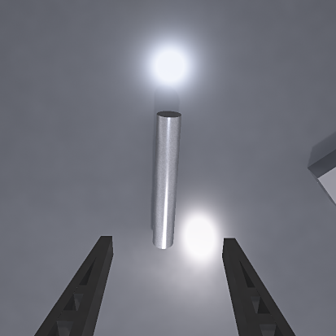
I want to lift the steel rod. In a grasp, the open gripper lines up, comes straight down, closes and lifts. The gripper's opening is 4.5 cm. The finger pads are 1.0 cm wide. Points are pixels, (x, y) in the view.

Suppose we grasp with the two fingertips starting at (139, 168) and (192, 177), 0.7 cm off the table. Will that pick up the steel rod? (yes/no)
yes
